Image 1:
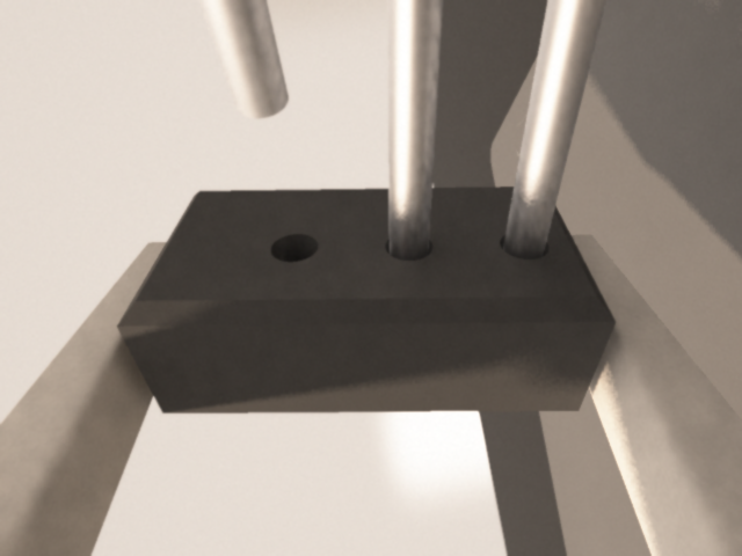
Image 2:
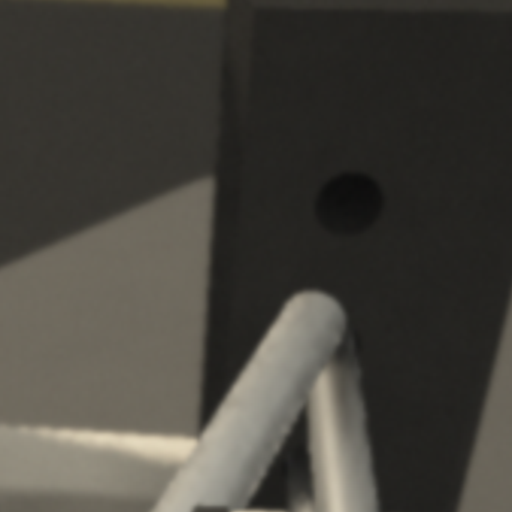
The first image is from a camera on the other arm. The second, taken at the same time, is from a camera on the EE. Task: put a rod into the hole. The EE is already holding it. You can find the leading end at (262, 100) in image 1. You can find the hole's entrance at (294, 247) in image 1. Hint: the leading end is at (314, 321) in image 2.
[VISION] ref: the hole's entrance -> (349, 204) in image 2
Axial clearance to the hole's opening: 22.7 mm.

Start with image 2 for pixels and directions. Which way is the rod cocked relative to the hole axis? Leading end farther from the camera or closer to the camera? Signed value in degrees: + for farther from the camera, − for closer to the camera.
5
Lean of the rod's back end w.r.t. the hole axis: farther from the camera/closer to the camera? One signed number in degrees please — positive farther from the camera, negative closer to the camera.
-5
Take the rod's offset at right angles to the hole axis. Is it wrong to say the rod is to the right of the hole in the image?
Yes
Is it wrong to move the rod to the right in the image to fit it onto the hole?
No
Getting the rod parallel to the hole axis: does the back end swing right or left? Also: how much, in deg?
right, 19°
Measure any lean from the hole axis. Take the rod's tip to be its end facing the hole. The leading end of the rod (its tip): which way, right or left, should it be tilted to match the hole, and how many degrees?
Left, 19°
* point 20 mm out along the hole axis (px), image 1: (271, 109)
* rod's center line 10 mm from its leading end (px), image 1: (235, 6)
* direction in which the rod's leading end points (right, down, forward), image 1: [0.03, 0.51, 0.86]
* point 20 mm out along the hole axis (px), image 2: (364, 305)
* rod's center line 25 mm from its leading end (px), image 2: (219, 476)
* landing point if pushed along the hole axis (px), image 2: (302, 205)
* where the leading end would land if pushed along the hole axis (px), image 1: (291, 267)
